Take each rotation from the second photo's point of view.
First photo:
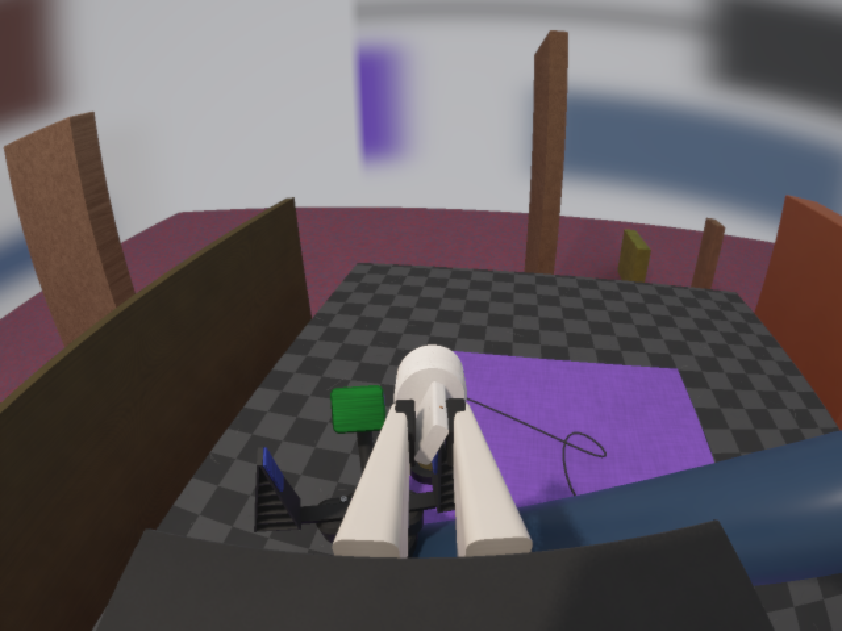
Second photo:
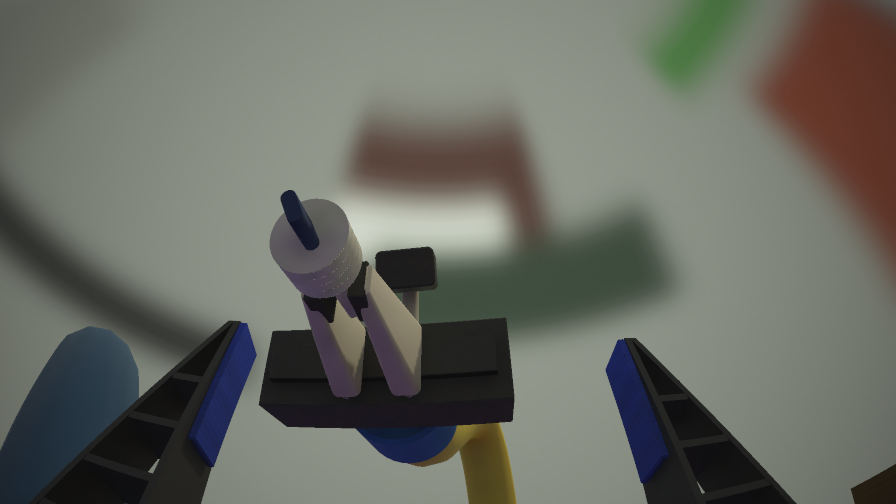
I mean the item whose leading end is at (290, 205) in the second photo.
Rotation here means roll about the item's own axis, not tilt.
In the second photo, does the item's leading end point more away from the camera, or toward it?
toward

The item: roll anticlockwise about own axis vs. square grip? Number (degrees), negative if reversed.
26

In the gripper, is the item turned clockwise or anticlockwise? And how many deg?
anticlockwise, 26°
